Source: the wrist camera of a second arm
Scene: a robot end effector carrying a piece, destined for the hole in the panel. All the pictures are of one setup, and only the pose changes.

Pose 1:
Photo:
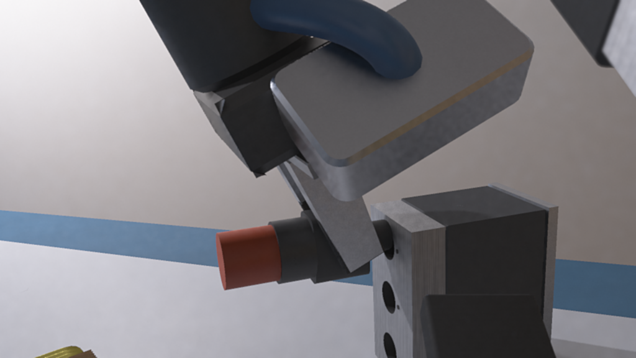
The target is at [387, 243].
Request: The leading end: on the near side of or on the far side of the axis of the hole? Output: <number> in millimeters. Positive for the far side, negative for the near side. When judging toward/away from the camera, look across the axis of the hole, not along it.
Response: -1.6
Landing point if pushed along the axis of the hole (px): [387, 234]
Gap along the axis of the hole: 0.2 mm

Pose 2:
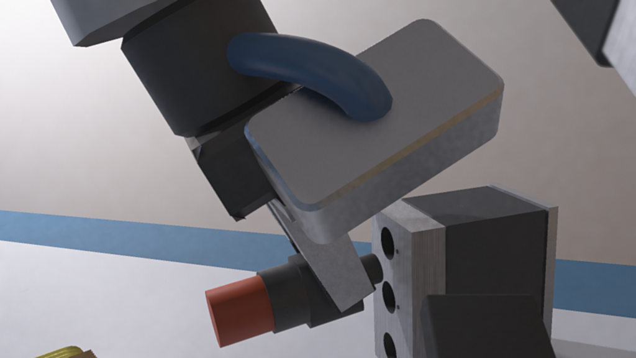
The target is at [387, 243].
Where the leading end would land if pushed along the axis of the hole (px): [391, 265]
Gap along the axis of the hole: 6.7 mm
